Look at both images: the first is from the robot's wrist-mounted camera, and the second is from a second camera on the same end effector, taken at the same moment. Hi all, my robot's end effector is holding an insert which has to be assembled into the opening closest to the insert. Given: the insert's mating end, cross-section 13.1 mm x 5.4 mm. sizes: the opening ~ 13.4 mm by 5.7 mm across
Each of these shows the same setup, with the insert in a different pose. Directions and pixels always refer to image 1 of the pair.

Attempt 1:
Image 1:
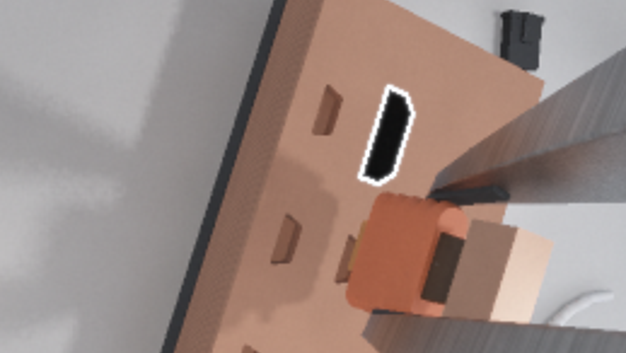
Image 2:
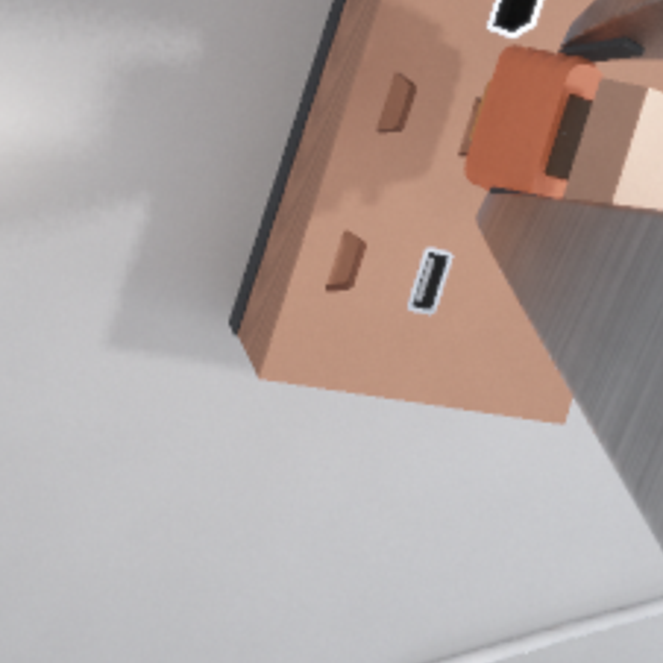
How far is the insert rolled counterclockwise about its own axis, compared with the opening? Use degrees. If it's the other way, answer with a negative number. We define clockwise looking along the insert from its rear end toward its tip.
-0.1

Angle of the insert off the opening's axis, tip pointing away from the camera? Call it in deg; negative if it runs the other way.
-7.1

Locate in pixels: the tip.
(363, 247)

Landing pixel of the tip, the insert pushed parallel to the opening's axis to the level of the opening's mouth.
(343, 242)

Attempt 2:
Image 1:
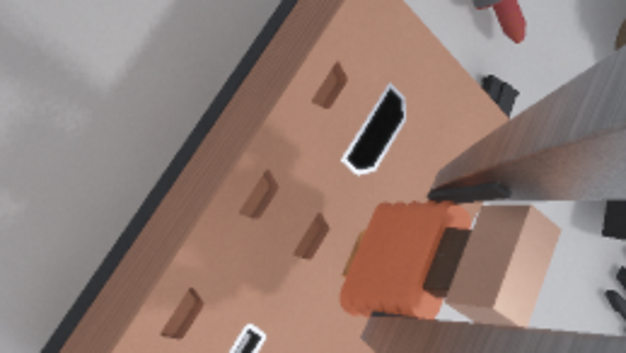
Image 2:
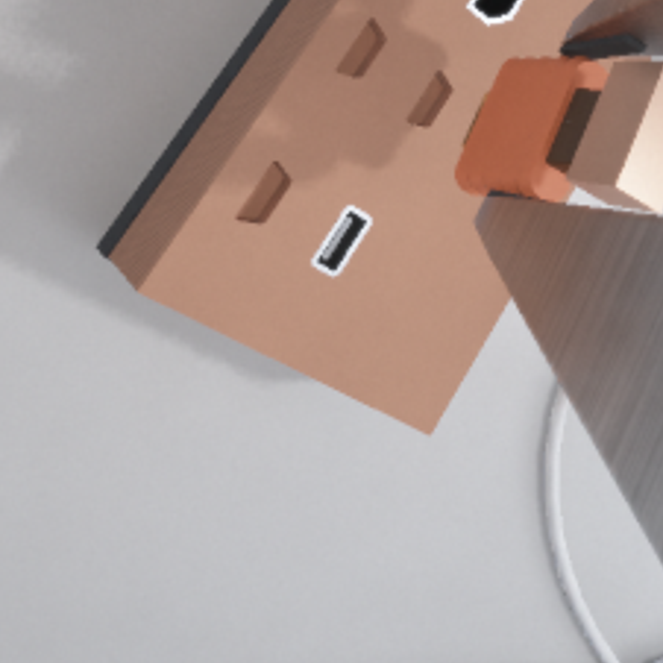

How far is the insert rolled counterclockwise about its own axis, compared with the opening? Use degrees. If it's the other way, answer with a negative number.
5.7

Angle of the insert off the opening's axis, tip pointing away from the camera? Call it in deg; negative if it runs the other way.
-1.8

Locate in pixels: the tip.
(358, 257)

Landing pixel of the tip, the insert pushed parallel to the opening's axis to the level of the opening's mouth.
(327, 251)

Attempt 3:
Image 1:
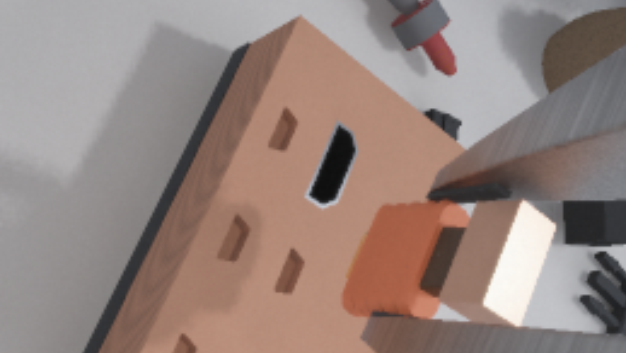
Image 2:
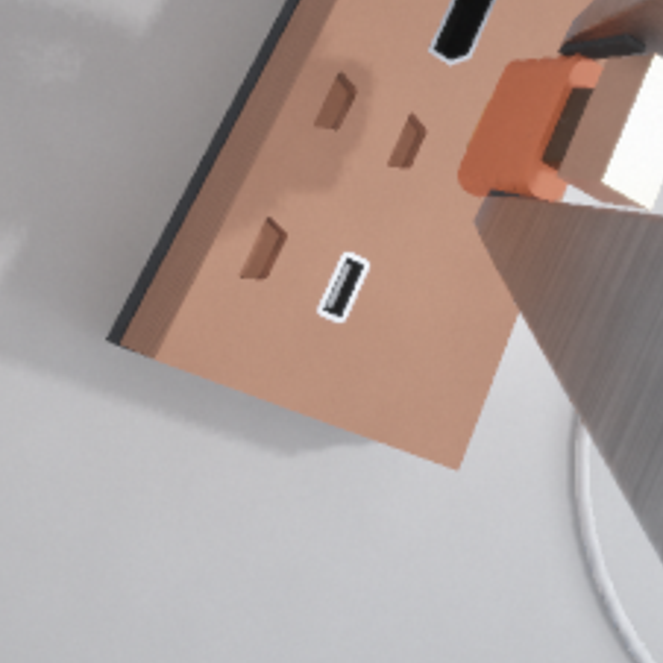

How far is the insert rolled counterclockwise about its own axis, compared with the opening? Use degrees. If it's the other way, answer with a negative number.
1.0

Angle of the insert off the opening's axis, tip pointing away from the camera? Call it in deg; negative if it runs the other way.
3.1

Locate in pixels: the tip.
(362, 259)

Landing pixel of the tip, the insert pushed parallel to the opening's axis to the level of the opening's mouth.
(303, 266)
